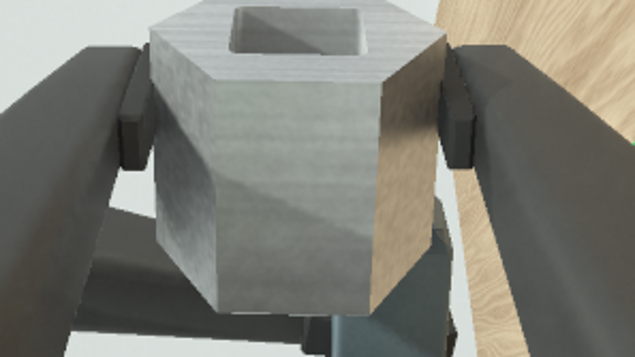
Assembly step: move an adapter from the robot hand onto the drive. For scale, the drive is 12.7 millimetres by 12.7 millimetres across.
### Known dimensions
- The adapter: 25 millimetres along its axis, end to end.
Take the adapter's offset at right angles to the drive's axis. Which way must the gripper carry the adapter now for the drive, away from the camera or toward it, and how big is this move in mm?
Away from the camera, 9 mm.
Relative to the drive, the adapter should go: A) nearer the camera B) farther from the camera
B
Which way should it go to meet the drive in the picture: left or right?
Right
